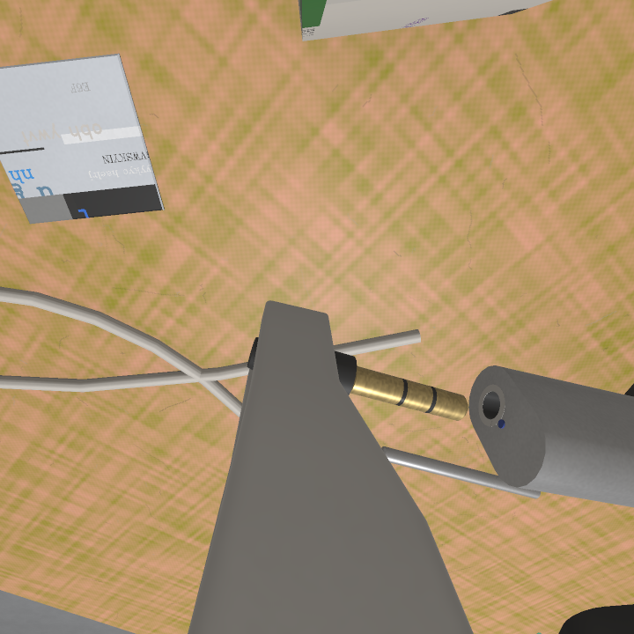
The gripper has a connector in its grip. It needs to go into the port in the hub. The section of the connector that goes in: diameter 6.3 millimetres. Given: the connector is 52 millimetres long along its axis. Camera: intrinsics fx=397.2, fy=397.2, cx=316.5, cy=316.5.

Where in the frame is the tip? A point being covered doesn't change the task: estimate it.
(462, 408)
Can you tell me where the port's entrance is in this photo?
(491, 405)
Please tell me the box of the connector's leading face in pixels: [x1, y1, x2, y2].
[456, 399, 468, 417]
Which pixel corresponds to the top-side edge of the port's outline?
(493, 391)
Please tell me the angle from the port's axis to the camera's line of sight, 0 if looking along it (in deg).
55°
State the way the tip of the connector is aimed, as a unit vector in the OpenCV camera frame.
[0.94, 0.28, 0.20]
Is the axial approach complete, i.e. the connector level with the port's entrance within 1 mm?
no
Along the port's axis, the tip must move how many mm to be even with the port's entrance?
6.3 mm
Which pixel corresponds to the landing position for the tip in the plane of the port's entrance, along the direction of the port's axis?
(485, 413)
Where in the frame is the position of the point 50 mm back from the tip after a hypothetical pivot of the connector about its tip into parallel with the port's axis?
(258, 367)
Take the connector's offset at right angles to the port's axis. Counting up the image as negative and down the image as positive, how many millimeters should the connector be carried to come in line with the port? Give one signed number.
-2.2 mm
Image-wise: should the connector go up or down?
Up
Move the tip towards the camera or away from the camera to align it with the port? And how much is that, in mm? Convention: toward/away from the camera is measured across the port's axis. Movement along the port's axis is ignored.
towards, 1.8 mm
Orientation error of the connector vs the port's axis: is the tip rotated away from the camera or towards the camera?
away
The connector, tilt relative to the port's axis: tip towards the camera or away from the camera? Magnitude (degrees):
away, 2°
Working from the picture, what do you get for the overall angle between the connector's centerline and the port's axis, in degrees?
4°
